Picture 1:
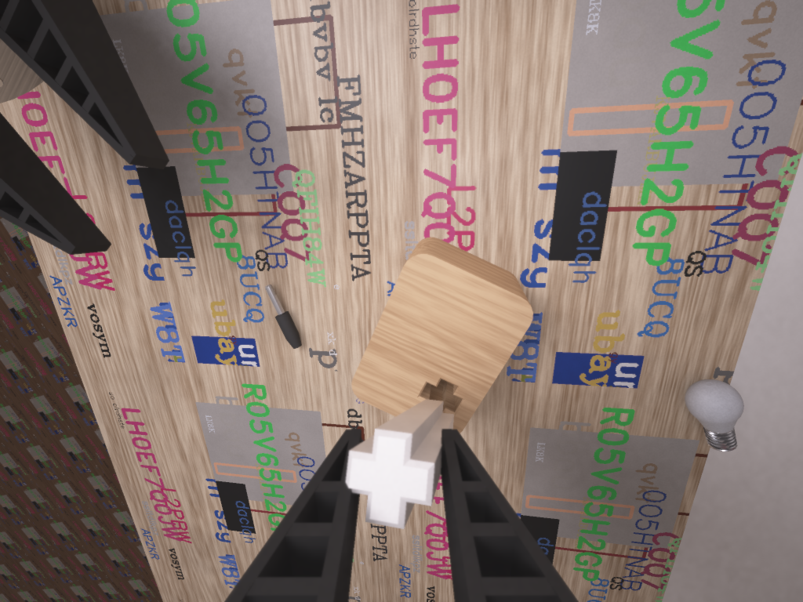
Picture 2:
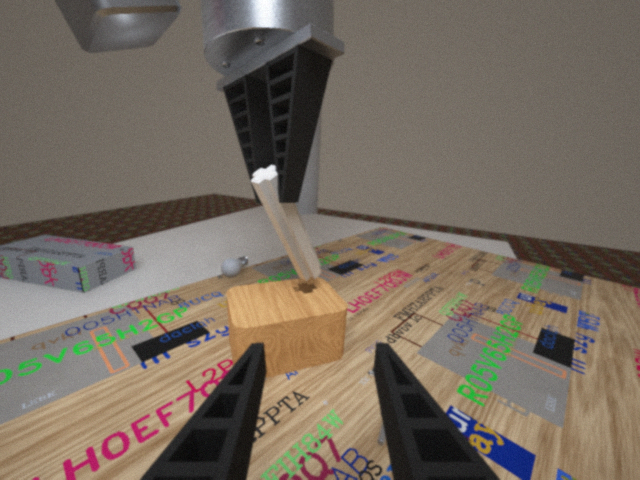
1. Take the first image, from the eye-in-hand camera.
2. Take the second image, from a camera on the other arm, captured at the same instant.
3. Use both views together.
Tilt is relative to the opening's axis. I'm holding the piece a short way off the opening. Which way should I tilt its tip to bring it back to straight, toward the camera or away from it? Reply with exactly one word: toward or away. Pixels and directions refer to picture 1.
toward

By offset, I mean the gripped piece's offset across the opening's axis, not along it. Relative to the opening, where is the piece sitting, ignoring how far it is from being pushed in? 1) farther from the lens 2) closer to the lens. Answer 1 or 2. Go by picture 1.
1

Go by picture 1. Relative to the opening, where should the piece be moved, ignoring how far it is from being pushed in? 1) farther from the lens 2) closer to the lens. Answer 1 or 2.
2

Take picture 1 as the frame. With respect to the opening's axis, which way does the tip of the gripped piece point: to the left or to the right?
Right

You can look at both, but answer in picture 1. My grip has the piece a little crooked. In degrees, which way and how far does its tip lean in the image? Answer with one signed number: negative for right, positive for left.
-4.4°

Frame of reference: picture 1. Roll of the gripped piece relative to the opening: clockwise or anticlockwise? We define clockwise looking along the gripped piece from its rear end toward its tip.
Anticlockwise

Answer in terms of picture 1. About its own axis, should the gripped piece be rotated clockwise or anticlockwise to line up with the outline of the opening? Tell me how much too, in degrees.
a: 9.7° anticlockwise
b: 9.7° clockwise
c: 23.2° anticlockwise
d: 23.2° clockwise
d
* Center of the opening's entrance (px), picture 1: (440, 398)
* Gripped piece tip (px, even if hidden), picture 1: (433, 420)
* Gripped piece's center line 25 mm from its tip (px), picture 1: (426, 429)
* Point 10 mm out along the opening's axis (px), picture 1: (439, 412)
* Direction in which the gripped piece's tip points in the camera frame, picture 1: [0.18, 0.19, 0.96]
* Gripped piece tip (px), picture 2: (310, 272)
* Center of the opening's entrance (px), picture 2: (305, 287)
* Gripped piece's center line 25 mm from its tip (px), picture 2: (300, 249)
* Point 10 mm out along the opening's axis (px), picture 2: (305, 275)
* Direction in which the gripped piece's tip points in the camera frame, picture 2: [0.28, 0.72, 0.64]
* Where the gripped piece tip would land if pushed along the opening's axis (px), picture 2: (310, 287)
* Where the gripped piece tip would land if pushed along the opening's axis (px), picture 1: (435, 403)

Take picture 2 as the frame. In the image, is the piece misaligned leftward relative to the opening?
No

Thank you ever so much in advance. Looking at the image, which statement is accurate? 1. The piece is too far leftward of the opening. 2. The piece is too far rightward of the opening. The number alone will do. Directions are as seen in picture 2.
2
